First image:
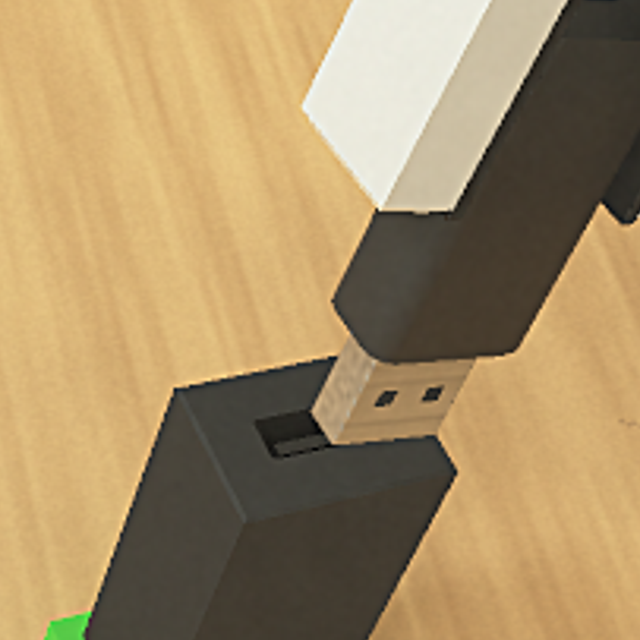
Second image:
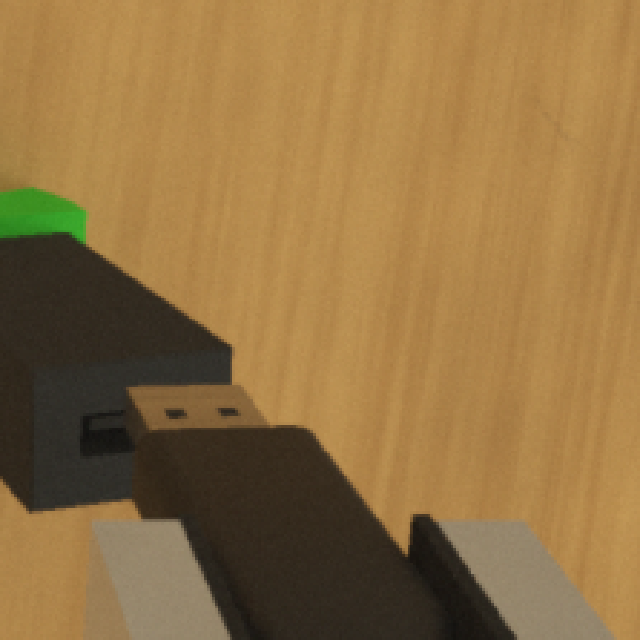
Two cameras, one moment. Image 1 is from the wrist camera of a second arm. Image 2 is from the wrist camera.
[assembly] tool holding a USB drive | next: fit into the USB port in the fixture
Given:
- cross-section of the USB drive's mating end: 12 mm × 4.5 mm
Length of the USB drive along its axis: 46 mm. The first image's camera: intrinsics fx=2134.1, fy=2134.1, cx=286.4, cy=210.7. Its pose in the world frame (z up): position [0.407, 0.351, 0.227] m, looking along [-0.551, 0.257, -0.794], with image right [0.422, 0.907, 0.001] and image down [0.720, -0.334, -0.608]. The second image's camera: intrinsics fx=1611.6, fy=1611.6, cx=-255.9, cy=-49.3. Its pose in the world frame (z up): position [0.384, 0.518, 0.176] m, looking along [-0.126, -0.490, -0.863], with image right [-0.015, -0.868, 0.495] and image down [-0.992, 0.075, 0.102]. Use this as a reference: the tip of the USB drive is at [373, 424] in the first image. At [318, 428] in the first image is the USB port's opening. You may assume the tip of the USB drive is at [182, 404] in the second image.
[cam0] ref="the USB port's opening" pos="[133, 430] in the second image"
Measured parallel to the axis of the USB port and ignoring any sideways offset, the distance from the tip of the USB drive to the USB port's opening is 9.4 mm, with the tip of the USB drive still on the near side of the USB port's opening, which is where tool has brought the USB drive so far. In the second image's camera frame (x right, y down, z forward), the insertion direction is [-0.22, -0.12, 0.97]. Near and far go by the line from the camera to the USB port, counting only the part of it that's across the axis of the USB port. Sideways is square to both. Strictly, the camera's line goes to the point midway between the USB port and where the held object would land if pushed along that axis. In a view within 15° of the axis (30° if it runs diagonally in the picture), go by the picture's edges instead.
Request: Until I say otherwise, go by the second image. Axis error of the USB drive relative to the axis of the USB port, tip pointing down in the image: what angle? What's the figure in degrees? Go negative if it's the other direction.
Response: -11
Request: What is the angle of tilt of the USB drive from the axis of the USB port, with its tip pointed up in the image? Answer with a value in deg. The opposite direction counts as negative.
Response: +11
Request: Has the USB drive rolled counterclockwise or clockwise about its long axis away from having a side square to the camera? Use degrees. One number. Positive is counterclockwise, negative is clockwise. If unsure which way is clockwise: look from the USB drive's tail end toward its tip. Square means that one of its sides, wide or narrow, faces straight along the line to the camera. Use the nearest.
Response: -33
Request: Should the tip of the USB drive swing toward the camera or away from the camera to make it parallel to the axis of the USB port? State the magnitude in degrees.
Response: Toward, 3°
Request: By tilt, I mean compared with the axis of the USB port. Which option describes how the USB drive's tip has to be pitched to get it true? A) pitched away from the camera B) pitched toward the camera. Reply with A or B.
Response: B
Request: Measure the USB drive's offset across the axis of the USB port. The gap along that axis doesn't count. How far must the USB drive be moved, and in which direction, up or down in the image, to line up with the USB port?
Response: 5.4 mm down
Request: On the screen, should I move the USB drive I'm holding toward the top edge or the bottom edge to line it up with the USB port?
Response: bottom
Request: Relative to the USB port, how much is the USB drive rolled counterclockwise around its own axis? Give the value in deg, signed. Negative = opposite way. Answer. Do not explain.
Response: 0
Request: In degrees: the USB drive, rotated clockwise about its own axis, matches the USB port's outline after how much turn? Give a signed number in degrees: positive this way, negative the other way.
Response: 0
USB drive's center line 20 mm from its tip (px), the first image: [460, 258]
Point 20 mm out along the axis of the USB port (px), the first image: [379, 292]
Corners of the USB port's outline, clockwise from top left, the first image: [252, 420], [361, 397], [383, 435], [273, 460]
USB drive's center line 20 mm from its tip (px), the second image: [253, 516]
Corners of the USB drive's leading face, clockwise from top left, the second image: [125, 385], [241, 382], [237, 422], [123, 425]
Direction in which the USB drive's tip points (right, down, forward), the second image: [-0.06, -0.23, 0.97]
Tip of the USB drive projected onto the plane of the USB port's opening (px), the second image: [139, 370]
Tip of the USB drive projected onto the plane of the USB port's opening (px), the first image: [343, 485]
